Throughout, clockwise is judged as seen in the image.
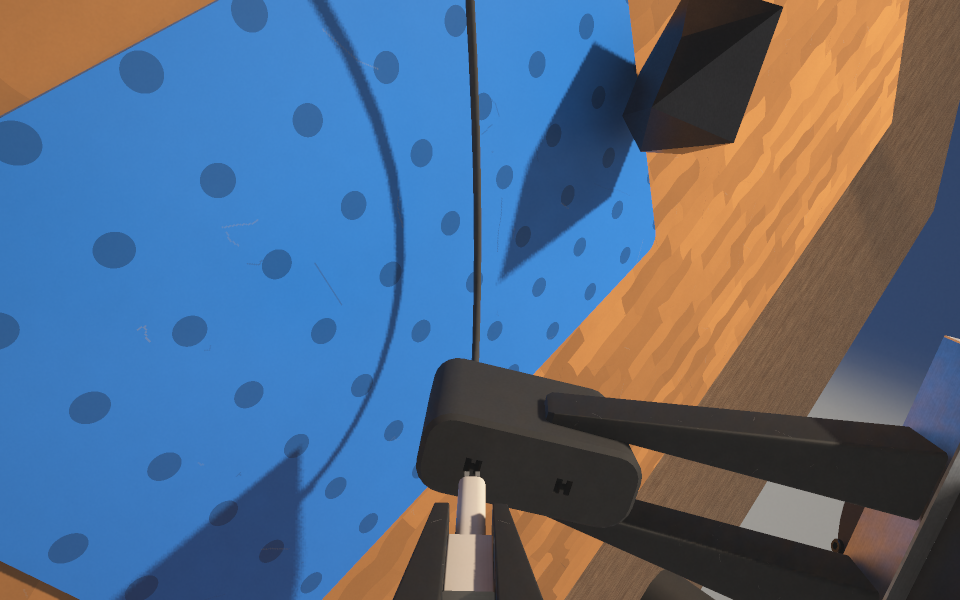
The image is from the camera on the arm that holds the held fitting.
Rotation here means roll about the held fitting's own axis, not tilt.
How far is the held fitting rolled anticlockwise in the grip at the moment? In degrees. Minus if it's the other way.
0
